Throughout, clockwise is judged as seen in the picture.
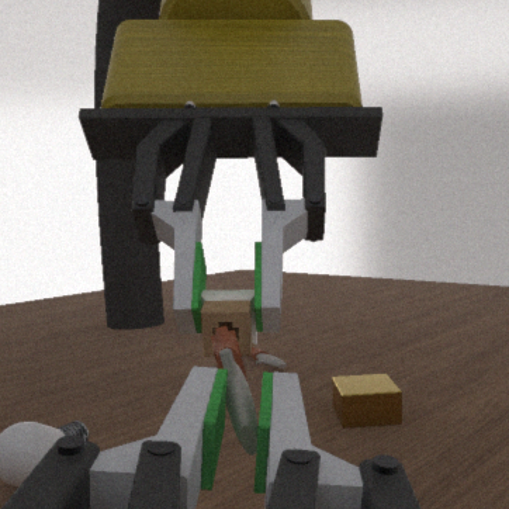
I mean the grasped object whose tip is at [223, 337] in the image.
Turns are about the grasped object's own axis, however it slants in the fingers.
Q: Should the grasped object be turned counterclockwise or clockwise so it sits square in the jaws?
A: clockwise
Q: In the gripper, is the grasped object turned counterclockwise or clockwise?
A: counterclockwise
